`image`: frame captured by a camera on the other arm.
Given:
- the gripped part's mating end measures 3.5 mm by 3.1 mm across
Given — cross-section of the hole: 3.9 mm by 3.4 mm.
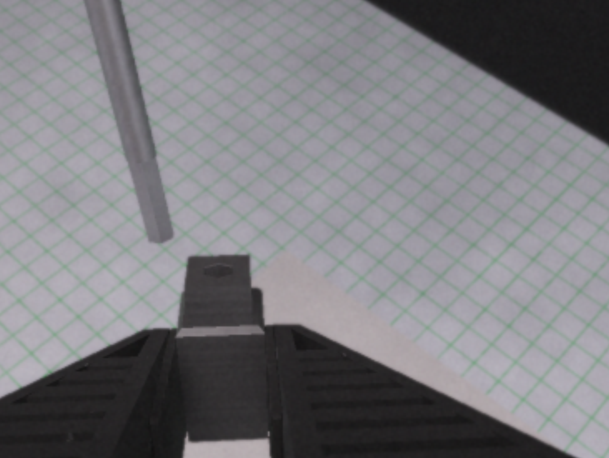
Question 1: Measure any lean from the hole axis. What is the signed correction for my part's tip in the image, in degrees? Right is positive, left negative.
-6°

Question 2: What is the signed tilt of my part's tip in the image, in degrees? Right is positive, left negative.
6°

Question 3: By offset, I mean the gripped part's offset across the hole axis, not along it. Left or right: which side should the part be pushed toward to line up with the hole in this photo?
right
